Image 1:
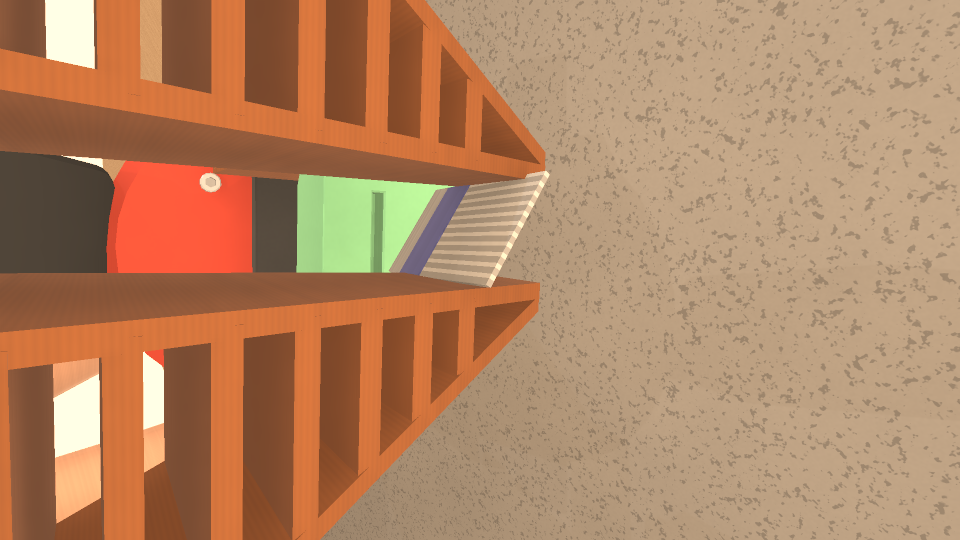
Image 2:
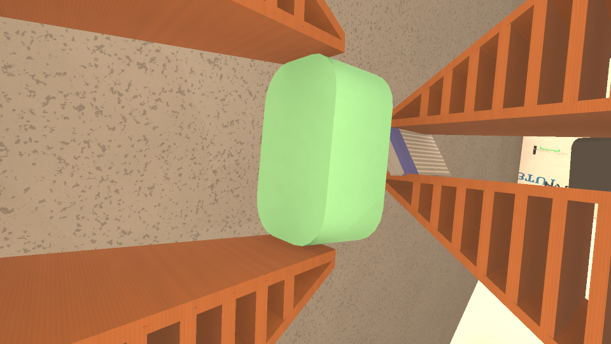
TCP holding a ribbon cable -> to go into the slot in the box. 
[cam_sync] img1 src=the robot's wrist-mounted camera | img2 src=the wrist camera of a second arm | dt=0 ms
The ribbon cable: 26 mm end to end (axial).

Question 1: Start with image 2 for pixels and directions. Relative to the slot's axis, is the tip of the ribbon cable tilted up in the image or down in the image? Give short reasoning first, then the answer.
Tip at (382, 148)
20 mm back along its center line: (428, 153)
If it were straight, that would be at (426, 155)
The difference has a component of 2.8 px up in the image
At about 3.49 px/mm, that's 2.8 / 3.49 = 0.8 mm
Its rear end leans asin(0.8 / 20) = 2° that way, so its tip points down in the image
Answer: down

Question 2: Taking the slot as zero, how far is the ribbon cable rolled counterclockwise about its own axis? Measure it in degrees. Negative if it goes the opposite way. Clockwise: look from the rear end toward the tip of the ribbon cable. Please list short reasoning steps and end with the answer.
Across its tip, its midline runs from (372, 125) to (392, 174)
Matched to the slot, that would run from (384, 120) to (380, 177)
So it's rolled about 31° clockwise
Answer: -31

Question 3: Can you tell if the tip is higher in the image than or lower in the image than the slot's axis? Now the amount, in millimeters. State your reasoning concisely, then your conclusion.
Tip at (382, 148), slot at (356, 150)
Gap along the axis ≈ 10.7 mm
Pushed straight in, it lands at (352, 144)
Its miss has a component of 5.6 px up in the image
Scale that way ≈ 4.4 px/mm
Offset = 5.6 / 4.4 = 1.3 mm
Answer: 1.3 mm higher

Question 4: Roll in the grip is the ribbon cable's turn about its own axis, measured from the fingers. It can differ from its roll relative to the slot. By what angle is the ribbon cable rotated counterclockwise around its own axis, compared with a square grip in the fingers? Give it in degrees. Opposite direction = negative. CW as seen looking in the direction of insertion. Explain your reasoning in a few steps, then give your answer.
Across its tip, its midline runs from (372, 125) to (392, 174)
Square in the fingers, that would run from (384, 120) to (380, 177)
So it's rolled about 31° clockwise
Answer: -31

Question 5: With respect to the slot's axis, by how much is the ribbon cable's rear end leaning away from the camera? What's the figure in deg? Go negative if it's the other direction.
-1

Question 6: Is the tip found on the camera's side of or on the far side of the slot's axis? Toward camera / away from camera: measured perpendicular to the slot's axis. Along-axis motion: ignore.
far side

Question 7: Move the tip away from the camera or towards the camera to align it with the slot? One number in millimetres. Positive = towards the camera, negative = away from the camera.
1.7
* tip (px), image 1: (415, 231)
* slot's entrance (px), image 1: (377, 238)
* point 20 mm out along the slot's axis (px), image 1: (435, 243)
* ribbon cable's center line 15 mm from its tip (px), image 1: (466, 229)
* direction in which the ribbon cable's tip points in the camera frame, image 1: [-0.53, -0.04, 0.84]
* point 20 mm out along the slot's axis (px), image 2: (408, 158)
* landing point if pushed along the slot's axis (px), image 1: (387, 230)
